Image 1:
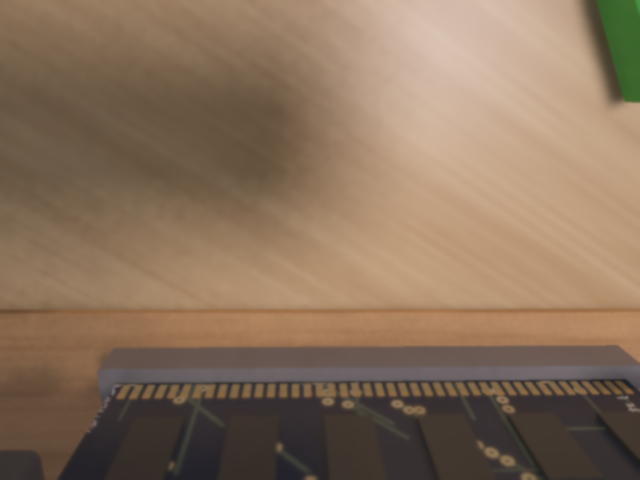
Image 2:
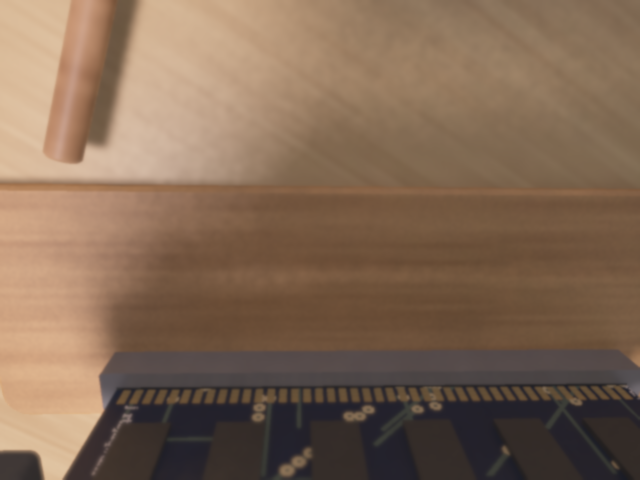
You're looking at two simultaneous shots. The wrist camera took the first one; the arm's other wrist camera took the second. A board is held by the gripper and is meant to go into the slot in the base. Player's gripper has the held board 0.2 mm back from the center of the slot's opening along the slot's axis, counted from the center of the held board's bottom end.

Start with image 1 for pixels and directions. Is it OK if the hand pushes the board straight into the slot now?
Yes. It's lined up and straight, so slide it straight in.
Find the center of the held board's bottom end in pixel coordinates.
(377, 385)
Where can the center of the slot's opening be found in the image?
(376, 385)
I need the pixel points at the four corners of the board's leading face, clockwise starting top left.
(128, 383), (615, 379), (613, 387), (129, 392)
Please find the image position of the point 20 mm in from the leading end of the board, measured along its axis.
(399, 474)
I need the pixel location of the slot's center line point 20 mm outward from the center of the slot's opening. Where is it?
(398, 473)
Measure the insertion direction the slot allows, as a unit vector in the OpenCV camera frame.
[-0.04, -0.30, 0.95]
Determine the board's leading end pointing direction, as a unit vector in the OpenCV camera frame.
[-0.04, -0.30, 0.95]
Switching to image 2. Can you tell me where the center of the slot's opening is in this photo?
(377, 390)
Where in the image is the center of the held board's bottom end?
(376, 390)
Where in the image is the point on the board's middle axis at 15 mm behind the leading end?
(392, 453)
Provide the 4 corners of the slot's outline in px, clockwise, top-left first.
(127, 387), (616, 383), (614, 392), (128, 397)
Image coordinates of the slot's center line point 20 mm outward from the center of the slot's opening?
(399, 479)
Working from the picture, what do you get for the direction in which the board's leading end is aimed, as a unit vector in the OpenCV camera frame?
[-0.04, -0.30, 0.95]
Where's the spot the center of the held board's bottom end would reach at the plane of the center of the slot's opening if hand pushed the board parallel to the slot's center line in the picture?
(376, 390)
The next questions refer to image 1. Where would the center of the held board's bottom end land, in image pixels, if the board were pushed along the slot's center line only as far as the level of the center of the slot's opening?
(376, 385)
